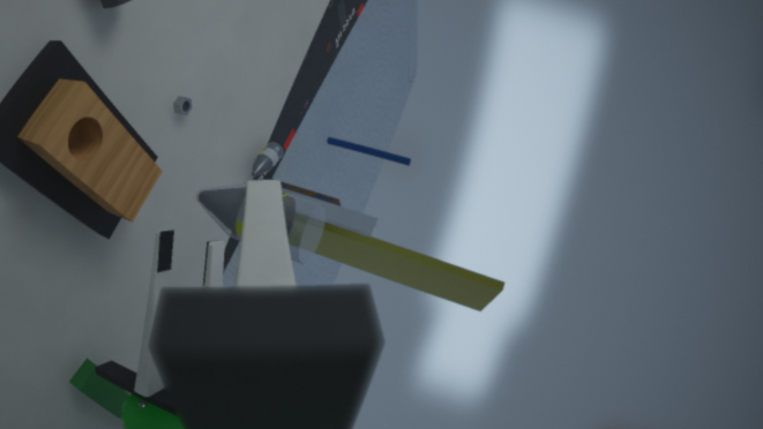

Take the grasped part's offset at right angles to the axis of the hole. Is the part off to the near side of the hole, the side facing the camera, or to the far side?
near
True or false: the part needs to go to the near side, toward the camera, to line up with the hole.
False
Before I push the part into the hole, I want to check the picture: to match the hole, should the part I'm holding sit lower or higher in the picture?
higher
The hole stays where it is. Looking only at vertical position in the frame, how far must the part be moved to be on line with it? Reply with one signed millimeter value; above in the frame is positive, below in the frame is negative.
+8.0 mm
